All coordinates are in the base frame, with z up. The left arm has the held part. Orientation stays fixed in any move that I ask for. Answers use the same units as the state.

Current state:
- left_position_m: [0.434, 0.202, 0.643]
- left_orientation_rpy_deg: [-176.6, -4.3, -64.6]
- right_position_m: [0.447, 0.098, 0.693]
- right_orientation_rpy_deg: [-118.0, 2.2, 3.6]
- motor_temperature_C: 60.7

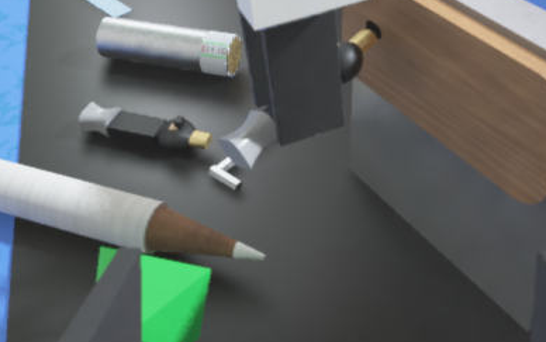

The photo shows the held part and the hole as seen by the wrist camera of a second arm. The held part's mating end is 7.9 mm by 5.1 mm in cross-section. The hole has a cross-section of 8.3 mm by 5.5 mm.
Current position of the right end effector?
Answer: [0.447, 0.098, 0.693]
